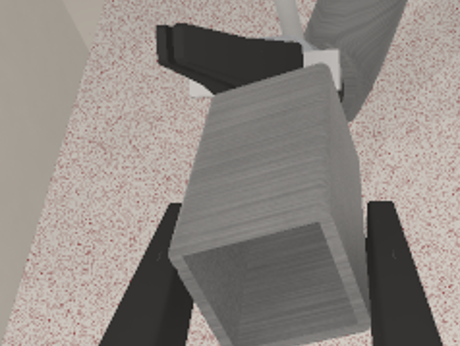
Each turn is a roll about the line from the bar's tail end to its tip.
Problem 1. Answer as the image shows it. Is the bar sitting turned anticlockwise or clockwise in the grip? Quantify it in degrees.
Anticlockwise, 17°
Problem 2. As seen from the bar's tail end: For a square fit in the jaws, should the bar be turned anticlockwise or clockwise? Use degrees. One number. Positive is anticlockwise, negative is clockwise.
-17
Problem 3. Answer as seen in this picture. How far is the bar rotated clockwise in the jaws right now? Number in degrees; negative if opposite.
-17
